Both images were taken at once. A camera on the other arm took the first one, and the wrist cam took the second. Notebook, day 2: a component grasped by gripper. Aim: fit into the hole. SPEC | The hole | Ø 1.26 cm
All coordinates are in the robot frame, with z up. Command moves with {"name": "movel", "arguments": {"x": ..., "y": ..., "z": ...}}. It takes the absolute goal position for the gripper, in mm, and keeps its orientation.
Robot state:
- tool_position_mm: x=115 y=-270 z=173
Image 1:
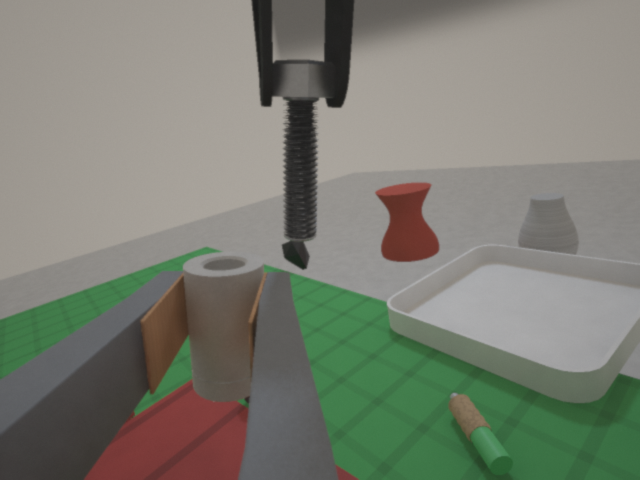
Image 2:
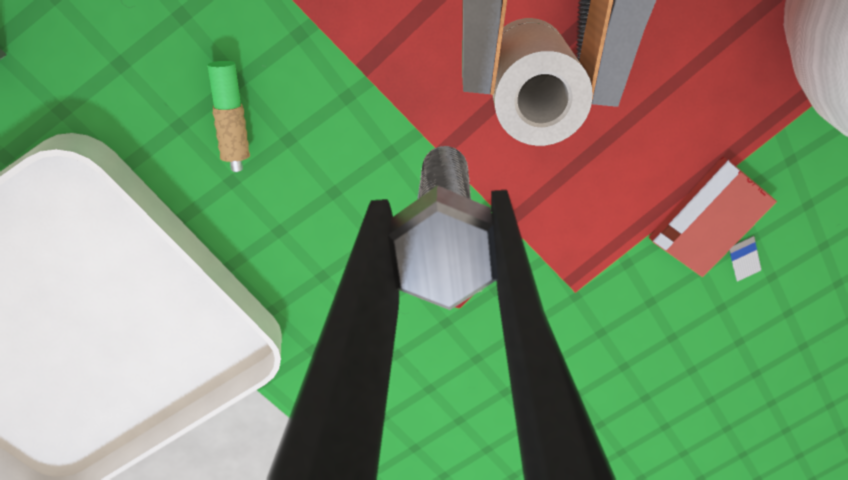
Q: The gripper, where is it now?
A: x=115 y=-270 z=173
